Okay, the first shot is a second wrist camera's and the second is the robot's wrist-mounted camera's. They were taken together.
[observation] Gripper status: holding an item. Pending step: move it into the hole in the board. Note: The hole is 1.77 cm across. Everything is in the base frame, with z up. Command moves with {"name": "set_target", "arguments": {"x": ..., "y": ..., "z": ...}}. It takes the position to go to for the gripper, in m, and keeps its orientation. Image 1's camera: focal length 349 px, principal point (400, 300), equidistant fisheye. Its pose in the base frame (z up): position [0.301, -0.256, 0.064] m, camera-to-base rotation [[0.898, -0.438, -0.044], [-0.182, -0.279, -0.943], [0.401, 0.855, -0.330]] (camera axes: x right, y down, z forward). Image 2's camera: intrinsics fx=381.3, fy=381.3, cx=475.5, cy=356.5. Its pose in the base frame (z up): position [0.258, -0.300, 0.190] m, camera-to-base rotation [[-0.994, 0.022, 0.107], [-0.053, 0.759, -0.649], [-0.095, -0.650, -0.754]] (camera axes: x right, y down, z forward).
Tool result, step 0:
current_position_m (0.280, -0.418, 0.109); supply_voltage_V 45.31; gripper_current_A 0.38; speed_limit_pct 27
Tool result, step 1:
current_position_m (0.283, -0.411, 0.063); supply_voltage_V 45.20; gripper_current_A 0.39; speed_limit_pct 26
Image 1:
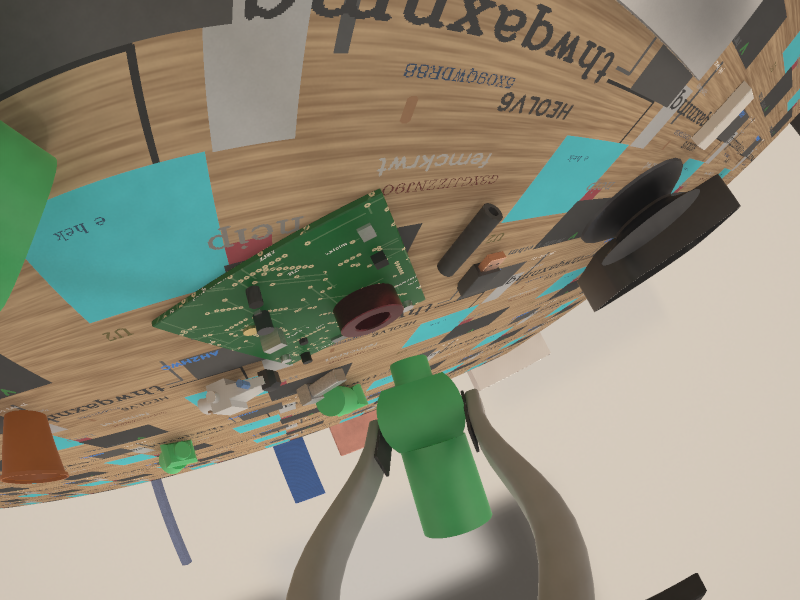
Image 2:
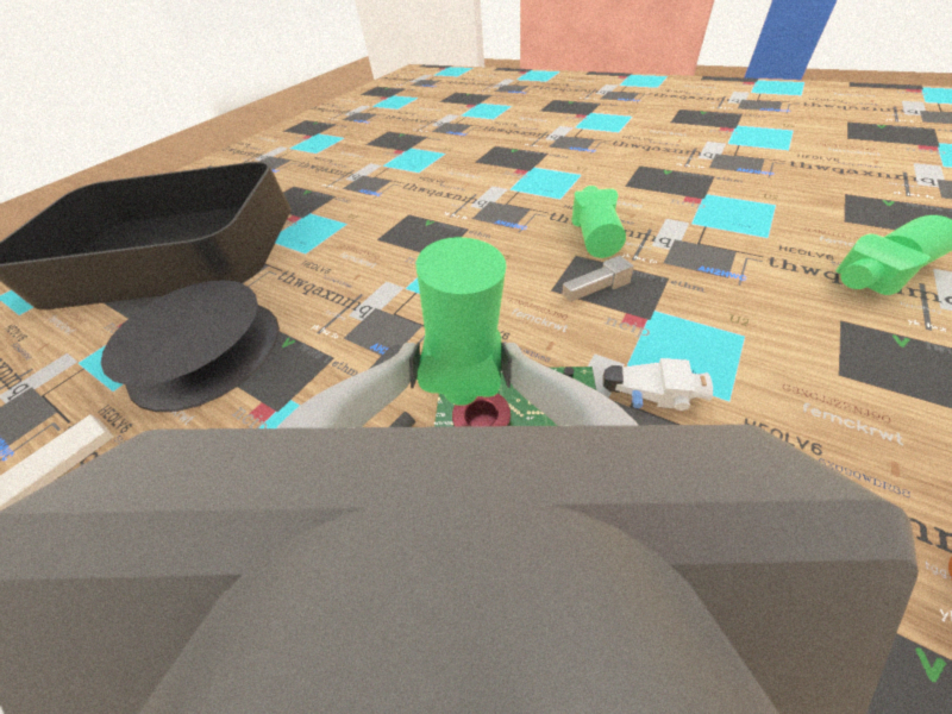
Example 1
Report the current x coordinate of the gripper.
0.283 m
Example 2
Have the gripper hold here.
{"name": "set_target", "arguments": {"x": 0.283, "y": -0.411, "z": 0.063}}
